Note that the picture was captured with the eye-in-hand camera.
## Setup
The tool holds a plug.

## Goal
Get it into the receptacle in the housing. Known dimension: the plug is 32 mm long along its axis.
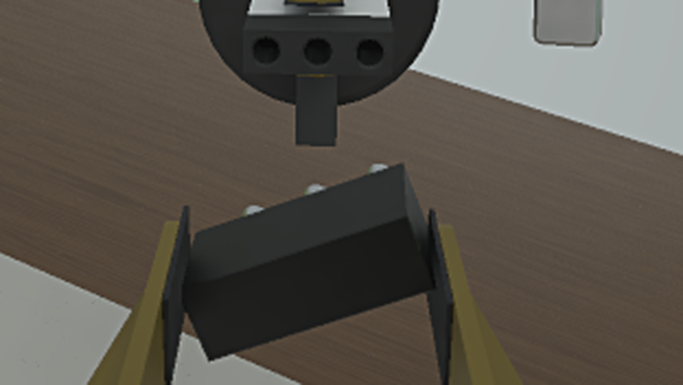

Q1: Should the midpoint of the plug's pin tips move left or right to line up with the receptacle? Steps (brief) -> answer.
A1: Leading end at x=316, y=197, receptacle at x=317, y=52
Gap along the axis ≈ 56.9 mm
Pushed straight in, it lands at x=319, y=92
Its miss has a component of 3.7 px right
Scale that way ≈ 4.32 px/mm
Offset = 3.7 / 4.32 = 0.9 mm
So: left

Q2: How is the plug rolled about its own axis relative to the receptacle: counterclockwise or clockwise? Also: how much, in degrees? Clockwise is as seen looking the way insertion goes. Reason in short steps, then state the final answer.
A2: Across its leading end, its midline runs from x=243, y=221 to x=390, y=172
Matched to the receptacle, that would run from x=237, y=194 to x=395, y=199
So it's rolled about 22° counterclockwise
So: counterclockwise, 22 deg

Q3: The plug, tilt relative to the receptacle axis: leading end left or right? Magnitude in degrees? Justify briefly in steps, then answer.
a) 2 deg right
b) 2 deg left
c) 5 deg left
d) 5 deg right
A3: Leading end at x=316, y=197
30 mm back along its center line: x=306, y=281
If it were straight, that would be at x=313, y=281
The difference has a component of 6.8 px left
At about 6.58 px/mm, that's 6.8 / 6.58 = 1.0 mm
Its rear end leans asin(1.0 / 30) = 2° that way, so its leading end points right
So: a

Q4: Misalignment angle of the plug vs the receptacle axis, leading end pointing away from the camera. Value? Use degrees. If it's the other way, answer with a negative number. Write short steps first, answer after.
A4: Leading end at x=316, y=197
30 mm back along its center line: x=306, y=281
If it were straight, that would be at x=313, y=281
The difference has a component of 0.6 px farther from the camera
At about 6.0 px/mm, that's 0.6 / 6.0 = 0.1 mm
Its rear end leans asin(0.1 / 30) = 0° that way
So: 0

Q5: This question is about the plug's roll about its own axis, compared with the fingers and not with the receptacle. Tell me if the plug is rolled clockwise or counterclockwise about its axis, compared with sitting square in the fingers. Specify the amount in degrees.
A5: counterclockwise, 22 deg

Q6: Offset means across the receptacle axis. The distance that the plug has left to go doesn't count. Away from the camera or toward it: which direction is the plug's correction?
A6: Toward the camera.

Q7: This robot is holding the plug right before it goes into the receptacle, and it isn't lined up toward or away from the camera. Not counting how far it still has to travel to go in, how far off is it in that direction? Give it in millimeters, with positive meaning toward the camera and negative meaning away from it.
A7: -9.6 mm

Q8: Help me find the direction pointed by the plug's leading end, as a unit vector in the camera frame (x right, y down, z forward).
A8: [0.05, -0.22, 0.97]
